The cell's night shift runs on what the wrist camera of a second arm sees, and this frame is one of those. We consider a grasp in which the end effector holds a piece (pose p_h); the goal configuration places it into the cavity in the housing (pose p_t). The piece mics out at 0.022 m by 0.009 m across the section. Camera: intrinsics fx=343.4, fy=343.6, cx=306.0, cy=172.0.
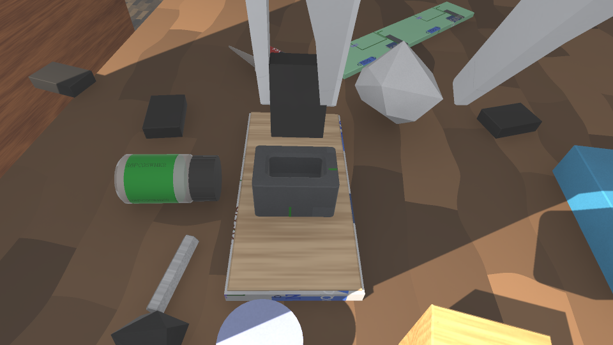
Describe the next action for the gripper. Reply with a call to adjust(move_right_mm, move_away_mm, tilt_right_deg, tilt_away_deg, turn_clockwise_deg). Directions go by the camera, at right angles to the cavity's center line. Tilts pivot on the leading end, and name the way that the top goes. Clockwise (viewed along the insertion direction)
adjust(0.1, -1.6, 0, 0, 0)

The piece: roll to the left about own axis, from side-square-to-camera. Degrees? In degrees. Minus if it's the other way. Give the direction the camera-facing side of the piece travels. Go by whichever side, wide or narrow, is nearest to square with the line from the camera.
-2

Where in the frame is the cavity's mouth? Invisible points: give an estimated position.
(295, 164)

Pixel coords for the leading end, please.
(297, 131)

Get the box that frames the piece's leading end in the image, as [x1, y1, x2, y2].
[272, 124, 321, 138]

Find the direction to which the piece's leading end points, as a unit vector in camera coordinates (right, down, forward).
[-0.05, 0.67, 0.74]

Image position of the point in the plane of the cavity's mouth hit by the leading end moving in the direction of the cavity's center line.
(295, 162)

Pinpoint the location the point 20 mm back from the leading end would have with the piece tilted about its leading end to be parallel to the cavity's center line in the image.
(298, 92)
